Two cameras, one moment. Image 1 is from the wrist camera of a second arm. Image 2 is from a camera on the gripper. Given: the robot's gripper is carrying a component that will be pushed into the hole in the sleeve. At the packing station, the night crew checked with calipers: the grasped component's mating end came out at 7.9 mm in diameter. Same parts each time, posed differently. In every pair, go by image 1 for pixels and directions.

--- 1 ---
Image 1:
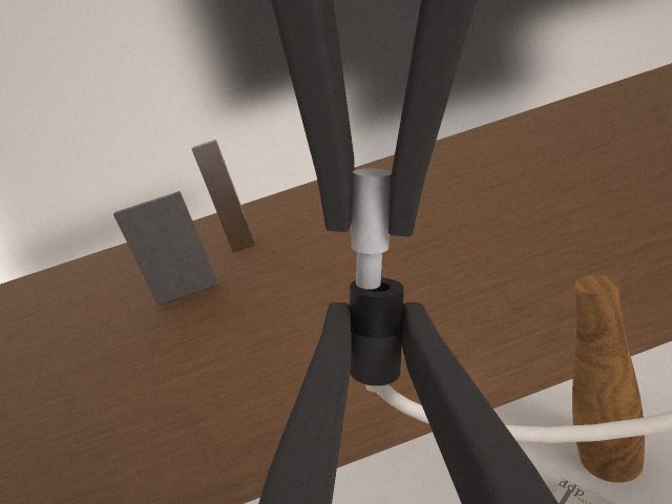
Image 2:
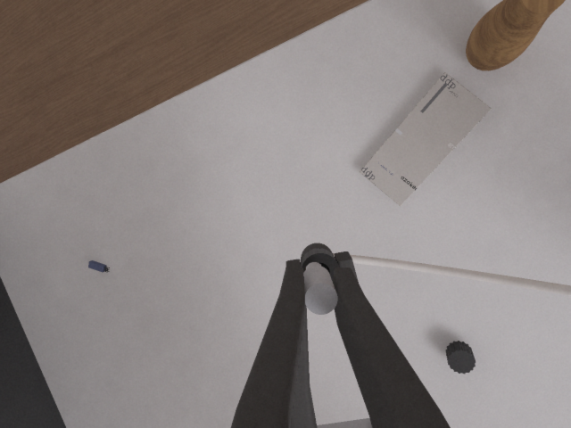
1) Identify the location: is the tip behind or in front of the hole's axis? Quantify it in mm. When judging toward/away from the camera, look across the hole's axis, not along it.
behind, 1.0 mm
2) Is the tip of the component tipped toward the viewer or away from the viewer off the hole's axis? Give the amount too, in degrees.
away, 4°
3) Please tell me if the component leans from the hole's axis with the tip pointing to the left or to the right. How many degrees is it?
left, 1°
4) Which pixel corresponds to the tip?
[368, 284]

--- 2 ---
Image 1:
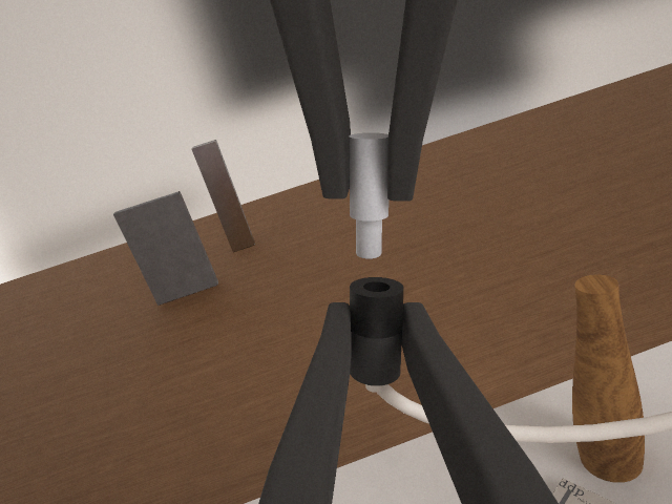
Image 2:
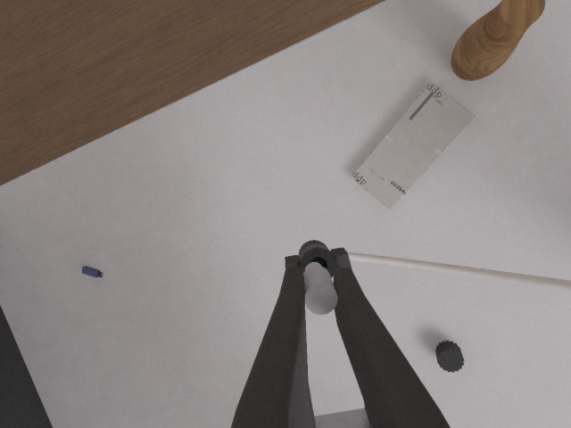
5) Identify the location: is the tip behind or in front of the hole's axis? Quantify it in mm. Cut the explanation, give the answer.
0.0 mm
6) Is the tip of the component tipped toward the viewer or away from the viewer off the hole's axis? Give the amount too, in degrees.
away, 5°
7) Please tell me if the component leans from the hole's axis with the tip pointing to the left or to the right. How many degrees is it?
0°
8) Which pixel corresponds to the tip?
[368, 253]

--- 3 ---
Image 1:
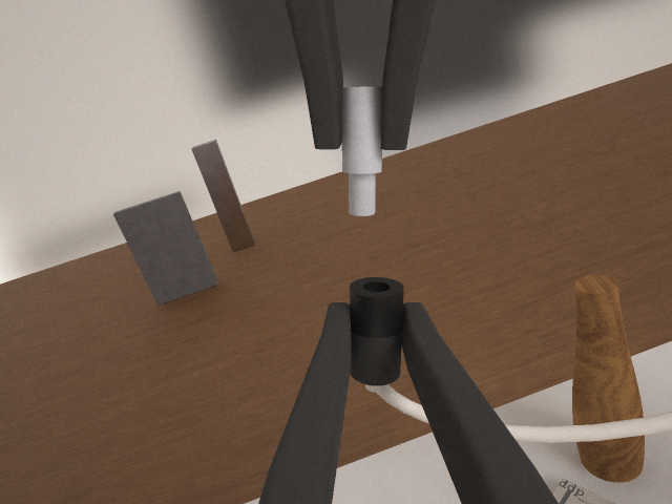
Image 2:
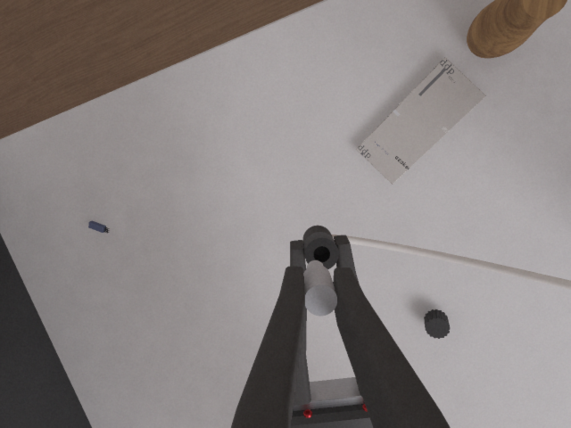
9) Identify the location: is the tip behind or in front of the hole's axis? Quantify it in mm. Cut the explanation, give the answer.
behind, 0.4 mm
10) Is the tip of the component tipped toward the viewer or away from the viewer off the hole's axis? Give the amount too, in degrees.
0°
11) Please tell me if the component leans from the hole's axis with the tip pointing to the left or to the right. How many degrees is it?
right, 1°
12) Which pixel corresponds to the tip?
[362, 213]
